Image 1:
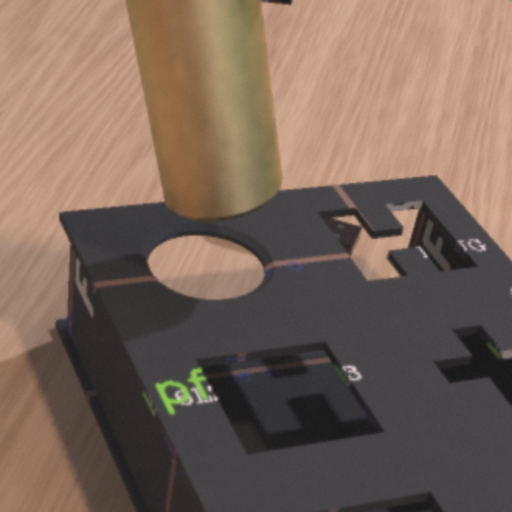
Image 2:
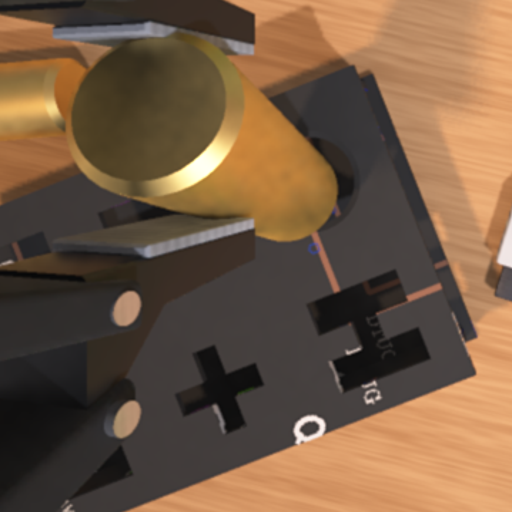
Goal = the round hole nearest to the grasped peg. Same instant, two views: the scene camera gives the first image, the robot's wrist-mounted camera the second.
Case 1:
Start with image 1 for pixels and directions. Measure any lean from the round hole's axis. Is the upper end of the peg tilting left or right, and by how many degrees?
Left, 16 degrees
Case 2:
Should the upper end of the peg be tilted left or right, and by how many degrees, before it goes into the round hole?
Right, 16 degrees
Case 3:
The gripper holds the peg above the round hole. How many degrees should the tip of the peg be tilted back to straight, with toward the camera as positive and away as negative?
-2°
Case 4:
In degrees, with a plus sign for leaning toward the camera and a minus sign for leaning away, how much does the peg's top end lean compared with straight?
-2°
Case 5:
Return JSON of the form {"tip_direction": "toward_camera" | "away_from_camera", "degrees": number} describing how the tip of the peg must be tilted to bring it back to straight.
{"tip_direction": "away_from_camera", "degrees": 2}
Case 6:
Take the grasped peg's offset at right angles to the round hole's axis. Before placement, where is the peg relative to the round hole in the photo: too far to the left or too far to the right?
It's too far to the right.
